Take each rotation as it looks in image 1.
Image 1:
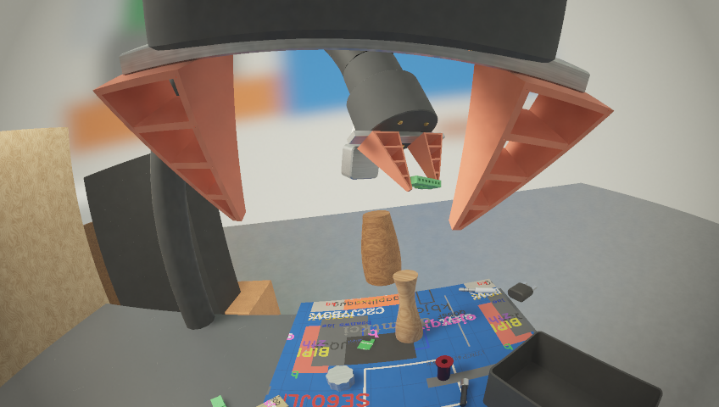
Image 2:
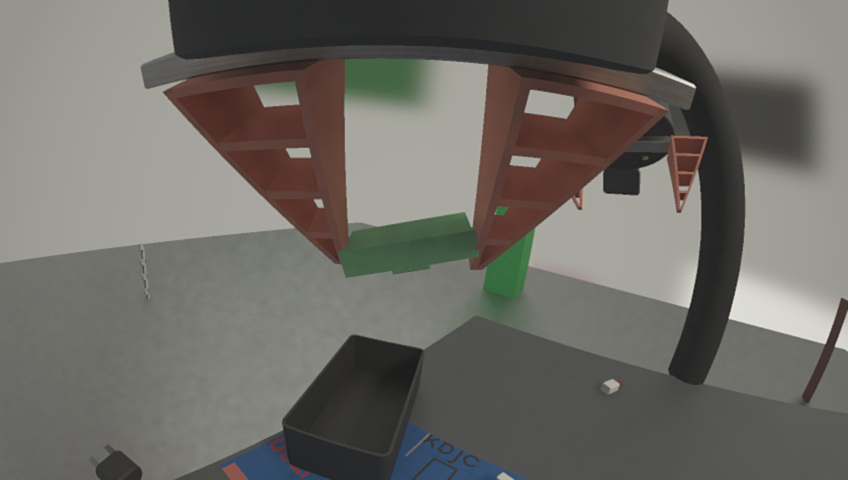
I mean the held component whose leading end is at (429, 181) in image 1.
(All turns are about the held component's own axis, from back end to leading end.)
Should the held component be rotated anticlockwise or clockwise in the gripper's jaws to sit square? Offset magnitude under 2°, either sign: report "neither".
Anticlockwise
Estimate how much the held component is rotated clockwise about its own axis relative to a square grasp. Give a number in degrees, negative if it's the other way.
13
